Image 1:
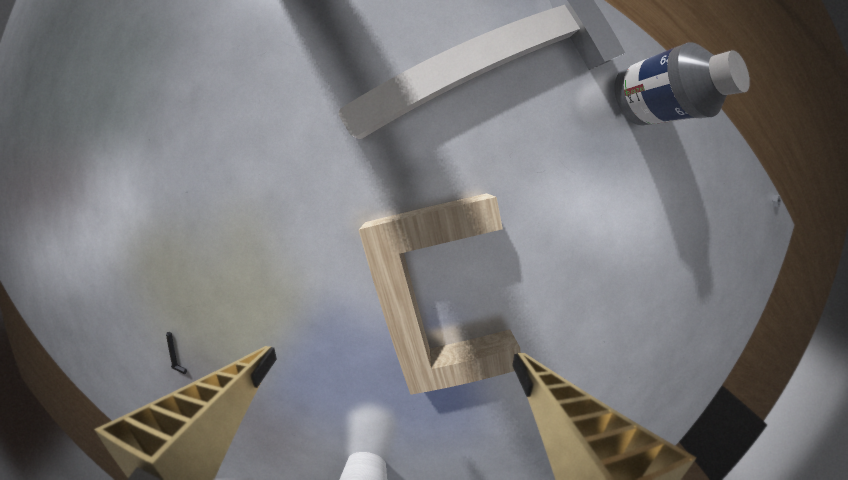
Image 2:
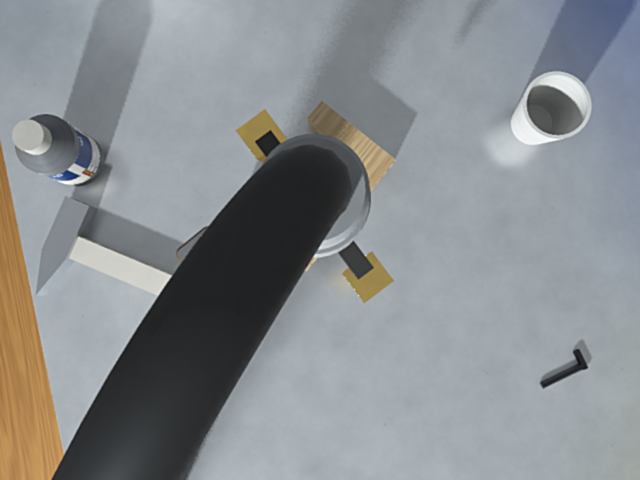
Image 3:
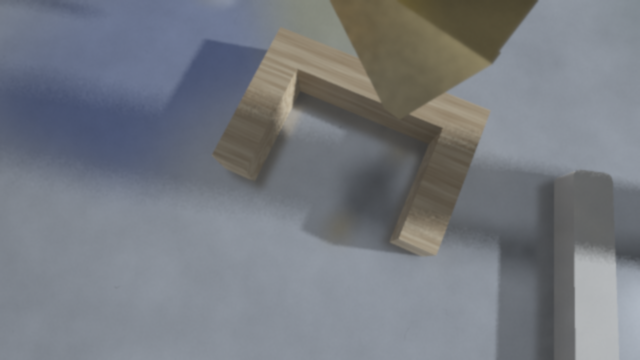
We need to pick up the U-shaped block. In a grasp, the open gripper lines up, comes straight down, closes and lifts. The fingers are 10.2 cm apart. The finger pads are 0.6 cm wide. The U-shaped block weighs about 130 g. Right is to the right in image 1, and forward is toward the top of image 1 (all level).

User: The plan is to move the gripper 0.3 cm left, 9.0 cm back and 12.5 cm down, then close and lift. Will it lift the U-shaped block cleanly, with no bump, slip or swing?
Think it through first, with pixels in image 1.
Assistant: Open fingertips: [346, 361] and [460, 364]
Their height above the table: 0.8 cm
Way in: a finger hits the U-shaped block at [465, 377].
Answer: No.

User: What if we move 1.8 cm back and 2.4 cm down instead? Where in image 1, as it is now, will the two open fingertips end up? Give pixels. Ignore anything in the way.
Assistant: [299, 358] and [496, 362]

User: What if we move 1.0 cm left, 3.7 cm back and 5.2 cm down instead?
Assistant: [304, 357] and [467, 363]

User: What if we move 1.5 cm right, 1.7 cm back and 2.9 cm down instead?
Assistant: [328, 352] and [521, 352]

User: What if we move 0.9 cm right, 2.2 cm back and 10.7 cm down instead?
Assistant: [348, 302] and [482, 303]
